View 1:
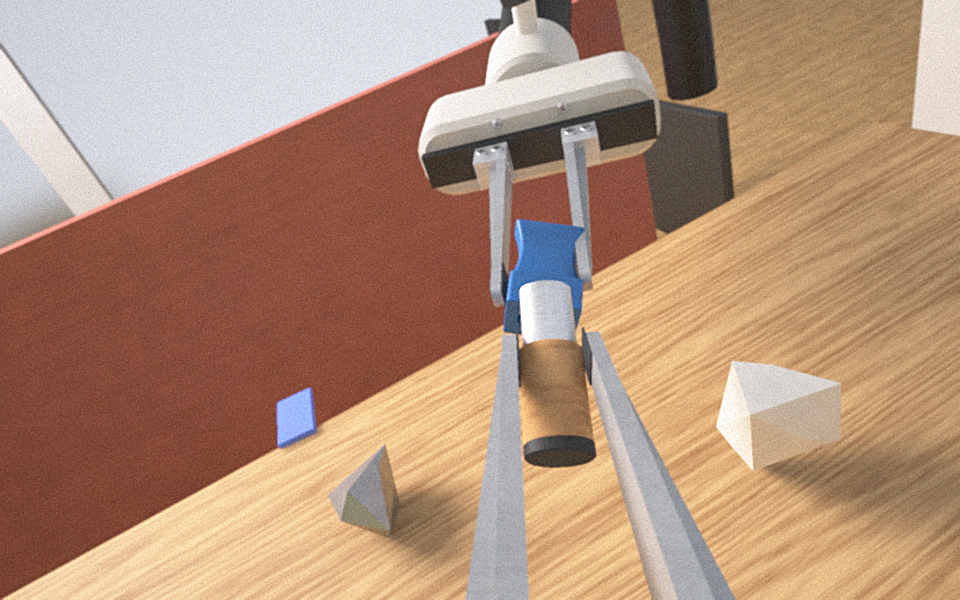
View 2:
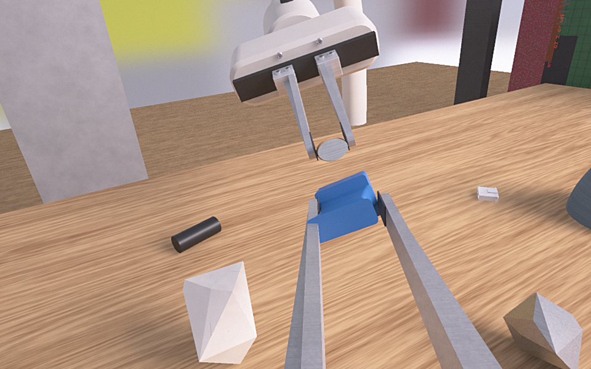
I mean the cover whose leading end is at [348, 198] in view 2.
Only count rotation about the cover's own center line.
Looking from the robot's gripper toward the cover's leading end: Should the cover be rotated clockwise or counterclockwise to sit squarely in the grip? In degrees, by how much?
Clockwise, 18.0°
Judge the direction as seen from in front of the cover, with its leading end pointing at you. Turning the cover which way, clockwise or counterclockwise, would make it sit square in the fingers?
Counterclockwise
